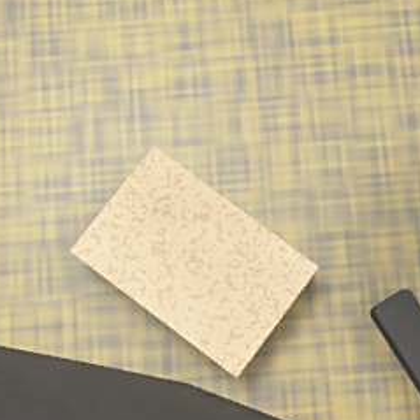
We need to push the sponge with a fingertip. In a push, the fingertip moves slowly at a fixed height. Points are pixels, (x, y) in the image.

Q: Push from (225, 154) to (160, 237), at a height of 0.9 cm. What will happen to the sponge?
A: It slides, and turns counterclockwise by about 35° (seen from above).
